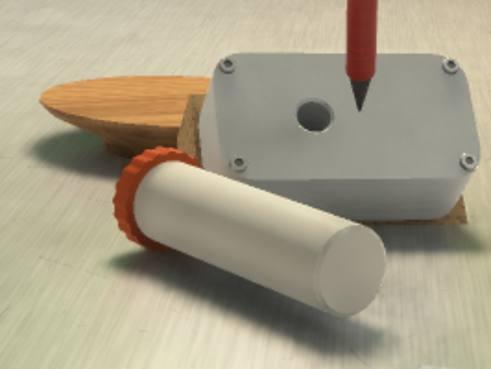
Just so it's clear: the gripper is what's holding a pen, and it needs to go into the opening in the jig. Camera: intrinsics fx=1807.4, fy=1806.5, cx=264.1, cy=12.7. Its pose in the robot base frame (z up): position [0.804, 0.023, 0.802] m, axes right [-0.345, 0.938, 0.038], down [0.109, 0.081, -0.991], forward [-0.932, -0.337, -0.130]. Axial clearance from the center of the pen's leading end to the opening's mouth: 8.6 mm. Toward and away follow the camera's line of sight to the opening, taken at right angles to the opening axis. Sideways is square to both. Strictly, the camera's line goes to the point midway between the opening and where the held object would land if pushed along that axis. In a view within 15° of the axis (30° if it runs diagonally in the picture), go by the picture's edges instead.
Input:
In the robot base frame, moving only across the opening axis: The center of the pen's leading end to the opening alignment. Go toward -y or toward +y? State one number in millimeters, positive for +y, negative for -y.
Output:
-12

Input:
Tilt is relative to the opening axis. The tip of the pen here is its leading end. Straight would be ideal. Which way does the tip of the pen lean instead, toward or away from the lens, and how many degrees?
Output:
Toward the lens, 3°

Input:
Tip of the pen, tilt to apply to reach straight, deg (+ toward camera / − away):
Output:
-3°

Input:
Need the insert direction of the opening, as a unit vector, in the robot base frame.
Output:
[-0.64, -0.40, -0.65]

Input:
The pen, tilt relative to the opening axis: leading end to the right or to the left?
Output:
Right

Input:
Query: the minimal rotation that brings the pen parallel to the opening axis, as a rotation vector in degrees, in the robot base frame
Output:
[-11, 4, 8]
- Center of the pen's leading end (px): x=359, y=110
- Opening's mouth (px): x=314, y=115
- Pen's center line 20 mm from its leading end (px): x=360, y=71
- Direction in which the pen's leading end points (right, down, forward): [0.02, 0.66, 0.75]
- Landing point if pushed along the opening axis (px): x=353, y=123
